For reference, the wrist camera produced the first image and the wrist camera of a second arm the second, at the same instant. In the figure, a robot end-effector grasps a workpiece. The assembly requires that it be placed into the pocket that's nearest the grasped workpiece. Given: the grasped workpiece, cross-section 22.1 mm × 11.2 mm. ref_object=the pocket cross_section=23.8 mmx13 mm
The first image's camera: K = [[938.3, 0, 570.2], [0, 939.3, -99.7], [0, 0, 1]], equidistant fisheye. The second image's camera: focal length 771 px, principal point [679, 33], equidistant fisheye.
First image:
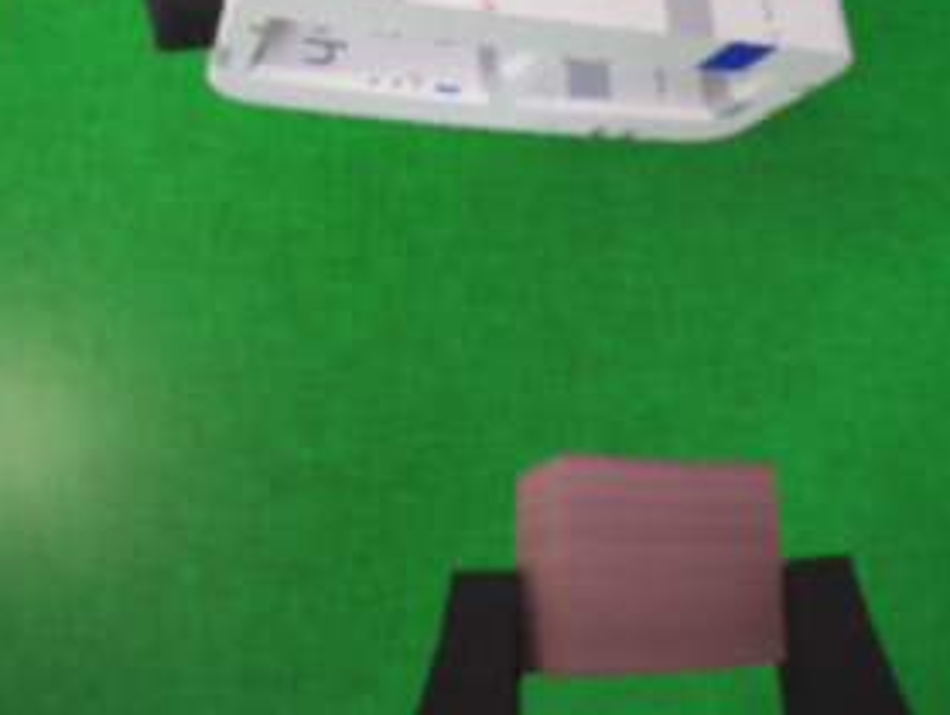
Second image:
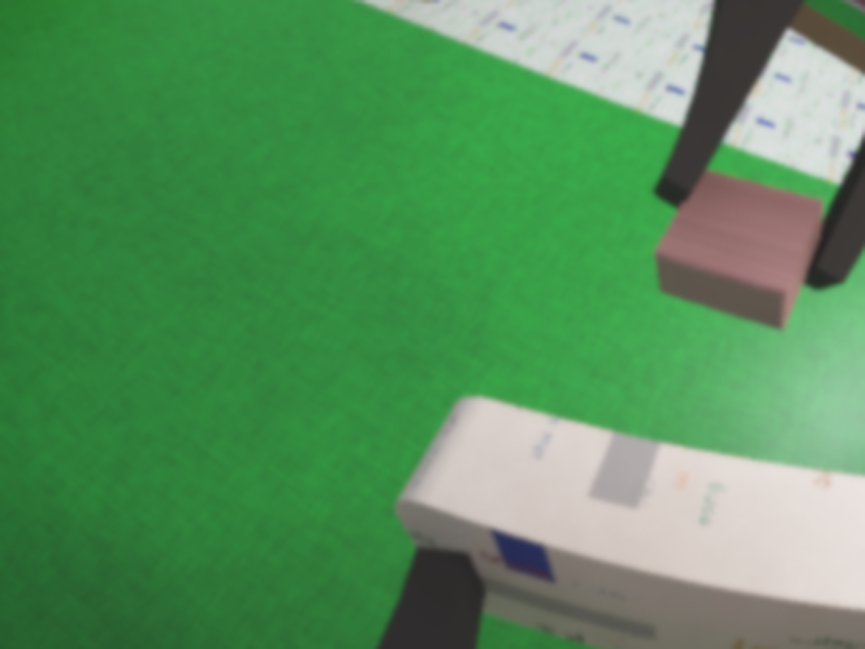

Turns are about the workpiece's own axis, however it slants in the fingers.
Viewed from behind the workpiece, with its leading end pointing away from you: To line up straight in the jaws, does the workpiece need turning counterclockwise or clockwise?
Counterclockwise

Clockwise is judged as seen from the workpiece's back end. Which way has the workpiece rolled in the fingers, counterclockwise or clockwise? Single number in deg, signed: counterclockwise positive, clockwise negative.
-25
